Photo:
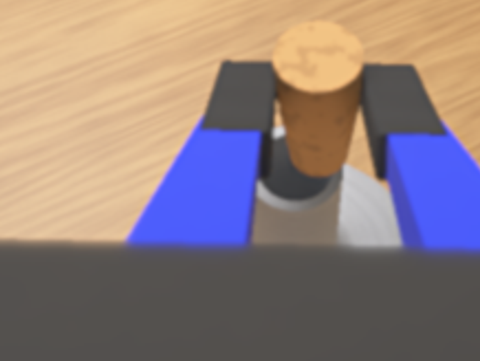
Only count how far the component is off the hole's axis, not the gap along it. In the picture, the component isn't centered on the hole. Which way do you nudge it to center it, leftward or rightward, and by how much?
Leftward, 4 mm
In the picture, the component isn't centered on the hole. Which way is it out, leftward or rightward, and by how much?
Rightward, 4 mm
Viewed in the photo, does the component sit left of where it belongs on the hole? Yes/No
No
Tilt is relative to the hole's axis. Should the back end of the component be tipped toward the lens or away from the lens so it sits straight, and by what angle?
Toward the lens, 2°
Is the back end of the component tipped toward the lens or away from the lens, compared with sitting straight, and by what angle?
Away from the lens, 2°
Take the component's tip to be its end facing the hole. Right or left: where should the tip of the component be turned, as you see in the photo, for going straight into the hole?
left
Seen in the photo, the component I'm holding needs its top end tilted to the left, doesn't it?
No
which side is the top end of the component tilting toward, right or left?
left
